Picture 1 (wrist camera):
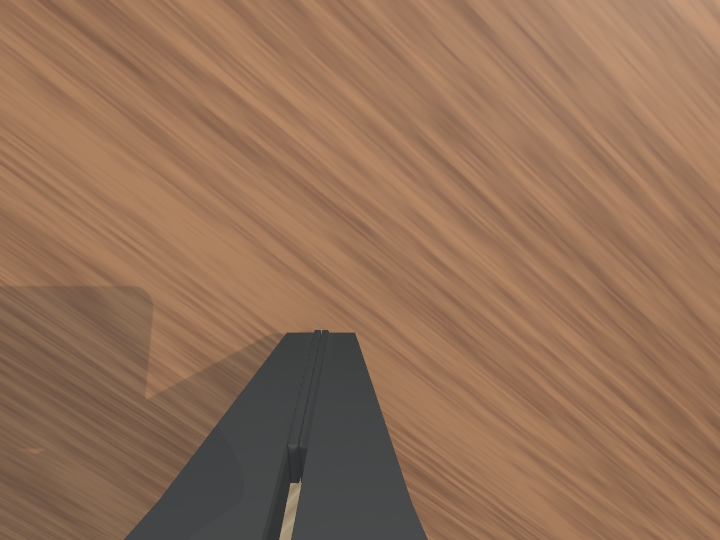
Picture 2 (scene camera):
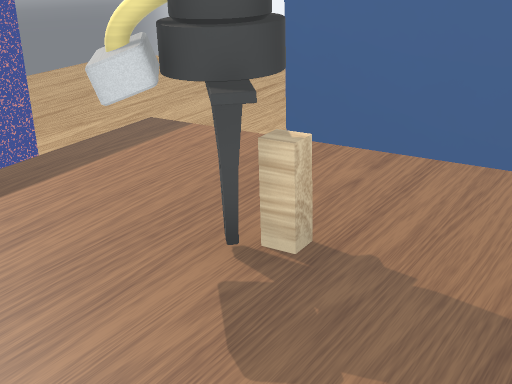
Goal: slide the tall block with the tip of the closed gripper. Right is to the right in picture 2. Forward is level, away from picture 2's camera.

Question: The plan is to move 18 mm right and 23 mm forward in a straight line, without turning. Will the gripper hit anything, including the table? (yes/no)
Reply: yes
